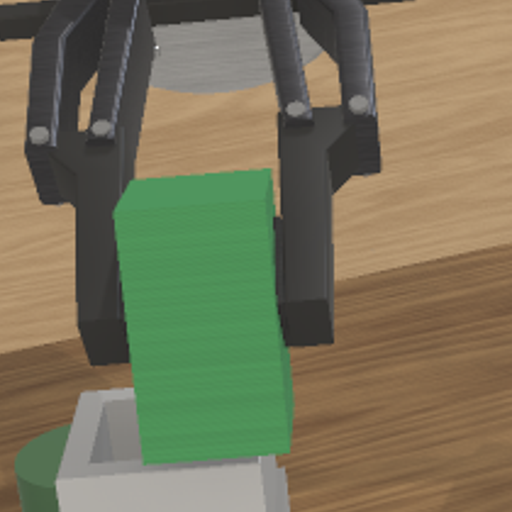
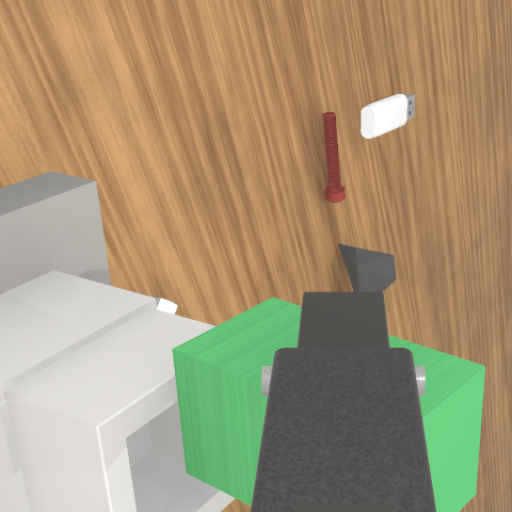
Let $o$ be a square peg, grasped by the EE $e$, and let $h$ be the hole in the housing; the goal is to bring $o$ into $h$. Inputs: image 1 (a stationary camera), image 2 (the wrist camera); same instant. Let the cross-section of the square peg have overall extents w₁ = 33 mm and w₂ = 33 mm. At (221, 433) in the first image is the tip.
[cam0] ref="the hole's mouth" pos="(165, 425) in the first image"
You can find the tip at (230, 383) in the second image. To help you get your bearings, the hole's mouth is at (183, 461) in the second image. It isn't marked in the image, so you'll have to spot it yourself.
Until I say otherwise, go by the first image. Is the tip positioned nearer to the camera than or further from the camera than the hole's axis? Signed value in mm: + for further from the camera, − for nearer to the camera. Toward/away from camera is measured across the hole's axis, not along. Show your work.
The first image: tip at (221, 433), hole at (165, 425)
The second image: tip at (230, 383), hole at (183, 461)
Let g be the gap along the axis, d the offset away from the first image's camera, and s the offset to the right in the first image
s ≈ 12.8 mm
In the first image it looks -3.9 mm out along the axis: 0.9 g + 0.44 d - 0.01 s = -3.9
In the second image it looks -21.0 mm across the axis (down is positive): 0.78 d - 0.62 s = -21.0
Solving: g = 4.0 mm, d = -16.7 mm
Answer: -16.7

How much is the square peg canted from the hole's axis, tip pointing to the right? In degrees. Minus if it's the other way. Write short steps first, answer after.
Tip at (221, 433)
50 mm back along its center line: (199, 225)
If it were straight, that would be at (195, 233)
The difference has a component of 5.0 px to the right
At about 4.46 px/mm, that's 5.0 / 4.46 = 1.1 mm
Its back end leans asin(1.1 / 50) = 1° that way, so its tip points to the left
Answer: -1

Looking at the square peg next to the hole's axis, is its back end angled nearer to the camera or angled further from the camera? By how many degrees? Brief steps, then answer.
Tip at (221, 433)
50 mm back along its center line: (199, 225)
If it were straight, that would be at (195, 233)
The difference has a component of 8.8 px further from the camera
At about 1.52 px/mm, that's 8.8 / 1.52 = 5.8 mm
Its back end leans asin(5.8 / 50) = 7° that way, so its tip points nearer to the camera
Answer: further, 7°
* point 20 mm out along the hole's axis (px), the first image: (154, 349)
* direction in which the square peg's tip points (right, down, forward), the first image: [0.09, 0.97, 0.23]
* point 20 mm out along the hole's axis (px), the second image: (253, 487)
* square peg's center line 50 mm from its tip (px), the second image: (405, 455)
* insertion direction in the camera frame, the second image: [-0.86, -0.22, 0.45]
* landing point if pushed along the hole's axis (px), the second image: (217, 379)
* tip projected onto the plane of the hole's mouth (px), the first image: (223, 448)
